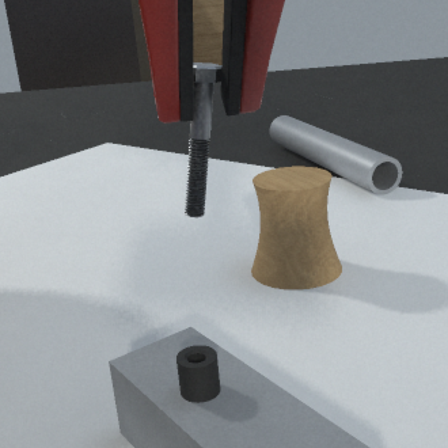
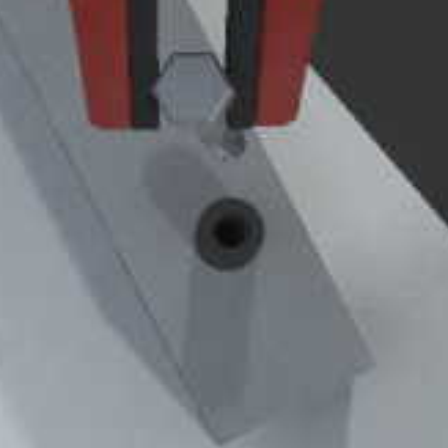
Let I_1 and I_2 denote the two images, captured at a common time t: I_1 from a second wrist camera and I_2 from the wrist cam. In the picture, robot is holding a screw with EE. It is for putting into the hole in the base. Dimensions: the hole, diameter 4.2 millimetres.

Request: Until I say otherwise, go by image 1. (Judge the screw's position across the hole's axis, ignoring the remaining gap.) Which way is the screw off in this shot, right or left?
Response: It's off to the right.
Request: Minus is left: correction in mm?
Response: -2.7 mm
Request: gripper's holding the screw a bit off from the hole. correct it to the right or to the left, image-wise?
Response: to the left
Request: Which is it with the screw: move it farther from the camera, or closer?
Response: Move it farther from the camera, 5.1 mm.
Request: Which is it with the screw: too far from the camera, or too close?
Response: Too close to the camera, 5.1 mm.
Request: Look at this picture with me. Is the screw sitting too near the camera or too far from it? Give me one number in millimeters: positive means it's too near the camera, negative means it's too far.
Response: +5.1 mm
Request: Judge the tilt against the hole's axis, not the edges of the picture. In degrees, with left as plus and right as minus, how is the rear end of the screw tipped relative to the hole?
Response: -9°
